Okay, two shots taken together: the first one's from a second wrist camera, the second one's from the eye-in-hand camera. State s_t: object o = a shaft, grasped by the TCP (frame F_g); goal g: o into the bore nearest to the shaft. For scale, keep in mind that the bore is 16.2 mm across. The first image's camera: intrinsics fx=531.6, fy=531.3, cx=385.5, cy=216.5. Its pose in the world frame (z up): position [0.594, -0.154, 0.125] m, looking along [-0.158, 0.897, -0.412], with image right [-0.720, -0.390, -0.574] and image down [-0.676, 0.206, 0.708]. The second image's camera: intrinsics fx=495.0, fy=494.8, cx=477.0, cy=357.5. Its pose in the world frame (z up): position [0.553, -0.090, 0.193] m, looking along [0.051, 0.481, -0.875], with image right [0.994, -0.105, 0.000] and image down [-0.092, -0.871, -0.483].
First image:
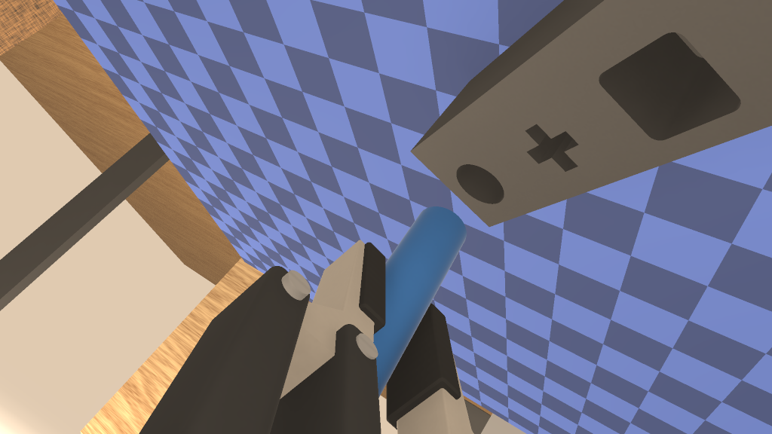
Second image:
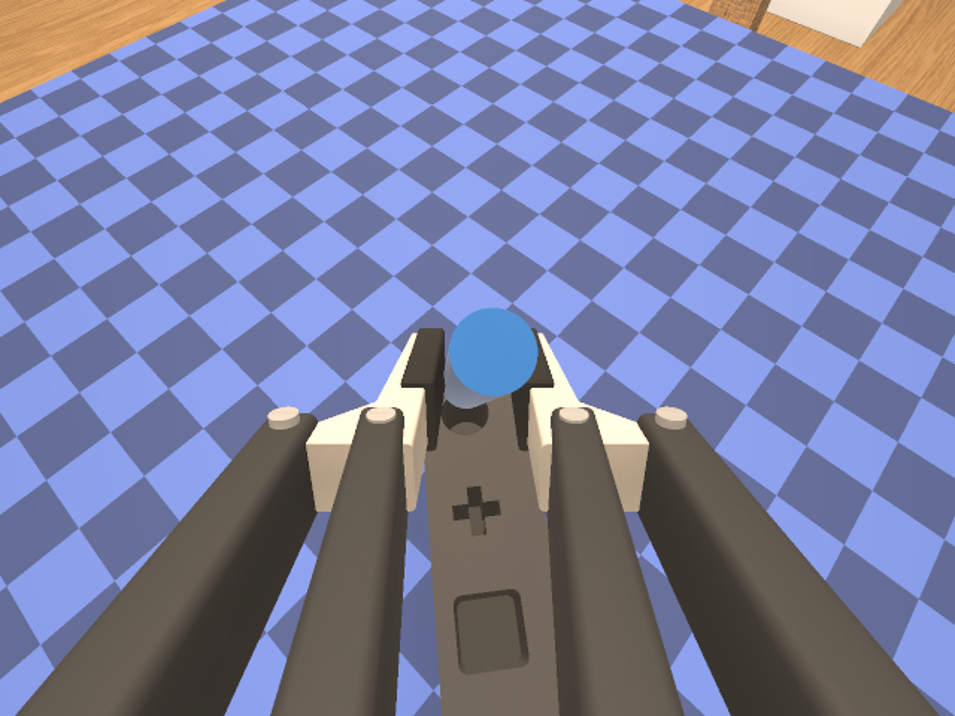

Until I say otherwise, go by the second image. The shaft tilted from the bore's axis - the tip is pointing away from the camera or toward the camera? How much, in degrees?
Away, 21.6°
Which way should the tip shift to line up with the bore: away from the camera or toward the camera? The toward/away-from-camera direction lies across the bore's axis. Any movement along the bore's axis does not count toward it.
Toward
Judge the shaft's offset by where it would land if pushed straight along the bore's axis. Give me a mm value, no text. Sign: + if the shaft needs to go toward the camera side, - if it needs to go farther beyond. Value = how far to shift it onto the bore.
2
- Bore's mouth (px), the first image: (479,184)
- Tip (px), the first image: (441,228)
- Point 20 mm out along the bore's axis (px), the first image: (444,232)
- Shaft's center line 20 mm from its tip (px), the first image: (414,271)
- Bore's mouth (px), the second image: (464,412)
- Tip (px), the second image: (466,384)
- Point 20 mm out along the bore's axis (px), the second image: (463,387)
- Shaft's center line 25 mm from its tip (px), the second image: (472,376)
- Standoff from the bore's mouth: 19 mm
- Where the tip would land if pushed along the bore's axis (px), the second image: (467,408)
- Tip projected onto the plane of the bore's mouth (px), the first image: (474,183)
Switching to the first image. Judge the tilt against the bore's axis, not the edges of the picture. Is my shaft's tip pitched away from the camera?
Yes.
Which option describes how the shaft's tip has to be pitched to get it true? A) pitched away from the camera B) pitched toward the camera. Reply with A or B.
B
